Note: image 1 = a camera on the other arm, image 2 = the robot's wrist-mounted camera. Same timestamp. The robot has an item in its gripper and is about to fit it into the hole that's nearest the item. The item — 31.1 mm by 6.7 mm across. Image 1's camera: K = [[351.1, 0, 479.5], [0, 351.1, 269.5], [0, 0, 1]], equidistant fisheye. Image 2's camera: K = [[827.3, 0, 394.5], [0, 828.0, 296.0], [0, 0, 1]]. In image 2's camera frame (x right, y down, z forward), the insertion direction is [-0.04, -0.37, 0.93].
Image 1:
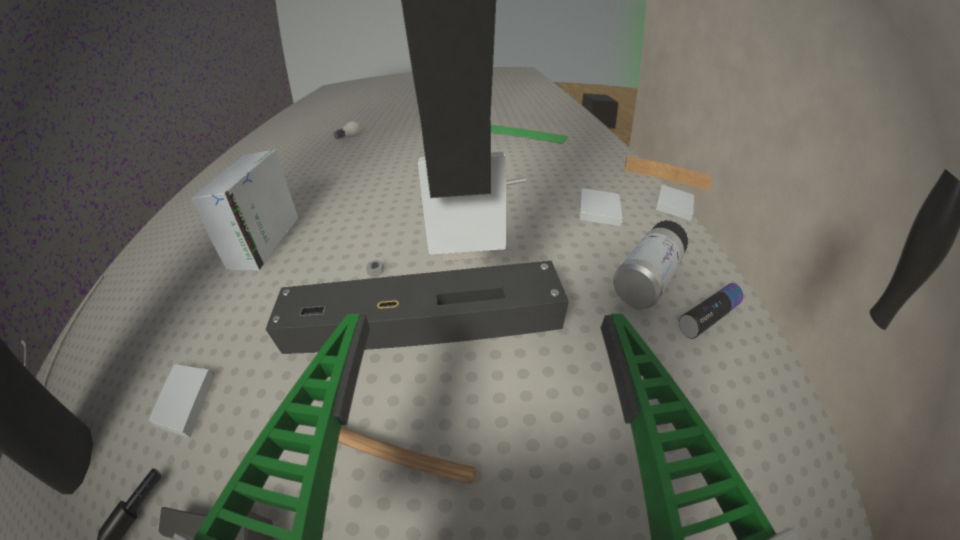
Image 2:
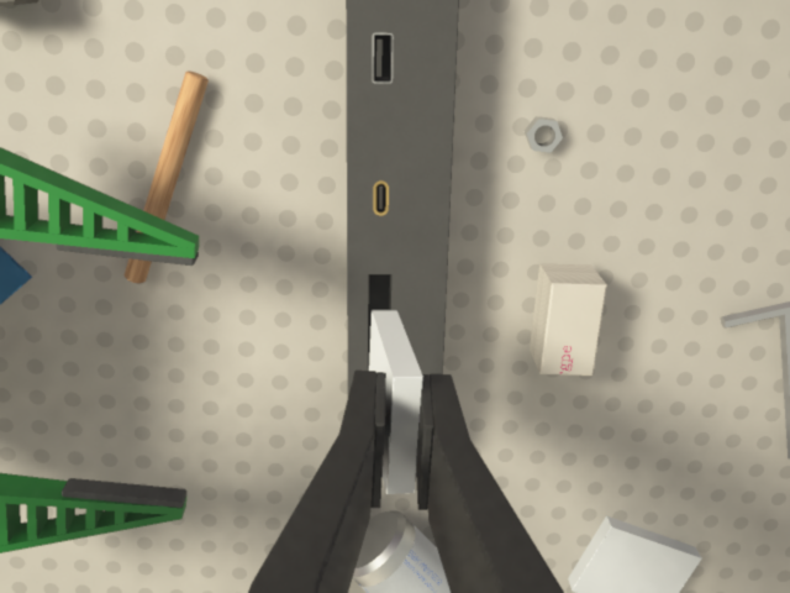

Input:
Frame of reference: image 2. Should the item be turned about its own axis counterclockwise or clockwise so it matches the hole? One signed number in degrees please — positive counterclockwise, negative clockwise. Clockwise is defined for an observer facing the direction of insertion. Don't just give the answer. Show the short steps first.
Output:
Across its leading end, its midline runs from (369, 362) to (393, 362)
Matched to the hole, that would run from (369, 363) to (393, 362)
So it's rolled about 2° clockwise
=> 2
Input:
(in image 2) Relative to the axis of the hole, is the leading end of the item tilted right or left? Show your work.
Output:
Leading end at (381, 362)
30 mm back along its center line: (398, 418)
If it were straight, that would be at (384, 417)
The difference has a component of 14.0 px right
At about 4.17 px/mm, that's 14.0 / 4.17 = 3.4 mm
Its back end leans asin(3.4 / 30) = 7° that way, so its leading end points left
=> Left
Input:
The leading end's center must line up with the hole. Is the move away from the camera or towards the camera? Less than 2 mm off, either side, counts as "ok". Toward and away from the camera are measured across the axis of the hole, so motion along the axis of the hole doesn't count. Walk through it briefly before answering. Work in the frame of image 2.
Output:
Image 2: leading end at (381, 362), hole at (379, 322)
Image 1: leading end at (467, 248), hole at (470, 296)
Let g be the gap along the axis, d the offset away from image 2's camera, and s the offset to the right in image 2
s ≈ 0.0 mm
In image 2 it looks 11.0 mm out along the axis: 0.4 g + 0.92 d = 11.0
In image 1 it looks 19.8 mm out along the axis: 0.71 g + 0.08 d + 0.7 s = 19.8
Solving: g = 27.9 mm, d = -0.2 mm
=> ok
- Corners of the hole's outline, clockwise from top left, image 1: (436, 294), (502, 287), (505, 298), (437, 305)
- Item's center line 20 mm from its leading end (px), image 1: (464, 203)
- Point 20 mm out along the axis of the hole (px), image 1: (468, 263)
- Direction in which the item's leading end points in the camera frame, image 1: [0.03, 0.82, 0.57]
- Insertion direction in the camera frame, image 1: [0.03, 0.76, 0.65]
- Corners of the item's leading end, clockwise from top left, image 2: (371, 310), (396, 310), (390, 412), (367, 412)
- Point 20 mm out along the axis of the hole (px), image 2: (380, 350)
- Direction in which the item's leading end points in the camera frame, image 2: [-0.15, -0.37, 0.92]
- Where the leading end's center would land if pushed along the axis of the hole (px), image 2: (379, 322)
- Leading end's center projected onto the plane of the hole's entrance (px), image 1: (470, 296)
